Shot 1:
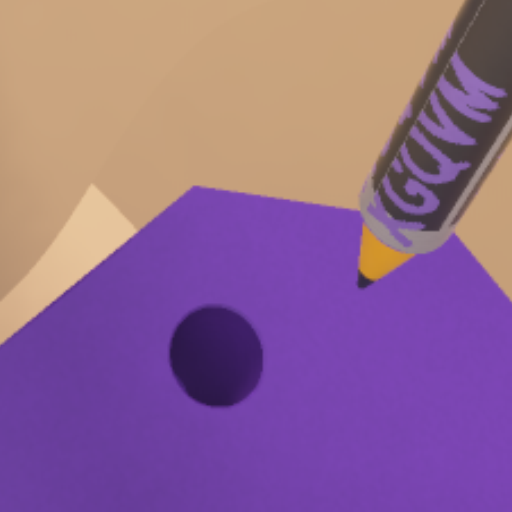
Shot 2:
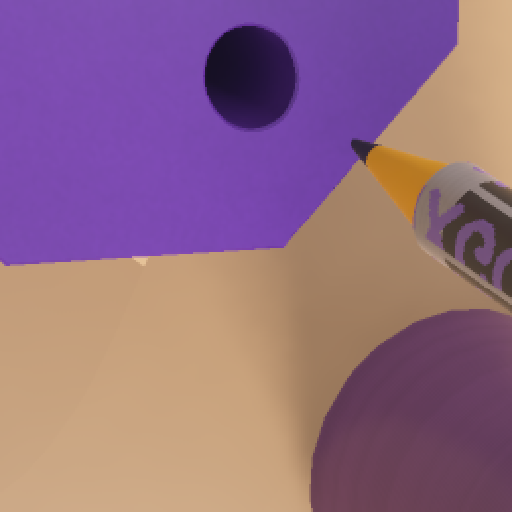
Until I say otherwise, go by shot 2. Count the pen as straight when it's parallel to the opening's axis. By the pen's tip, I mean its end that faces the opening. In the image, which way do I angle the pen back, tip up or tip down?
Tip down
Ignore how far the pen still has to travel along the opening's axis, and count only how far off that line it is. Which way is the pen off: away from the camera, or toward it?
toward
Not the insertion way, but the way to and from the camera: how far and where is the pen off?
3.3 mm too close to the camera
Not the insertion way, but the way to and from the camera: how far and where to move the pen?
3.3 mm farther from the camera
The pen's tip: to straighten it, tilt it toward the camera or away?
Away, by 11°.
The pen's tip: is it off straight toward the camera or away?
Toward, by 11°.
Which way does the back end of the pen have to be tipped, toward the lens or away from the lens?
Toward the lens
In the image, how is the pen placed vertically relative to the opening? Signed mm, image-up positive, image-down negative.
-1.4 mm
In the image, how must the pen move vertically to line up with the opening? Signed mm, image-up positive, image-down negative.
+1.4 mm
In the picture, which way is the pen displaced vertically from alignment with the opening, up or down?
Down
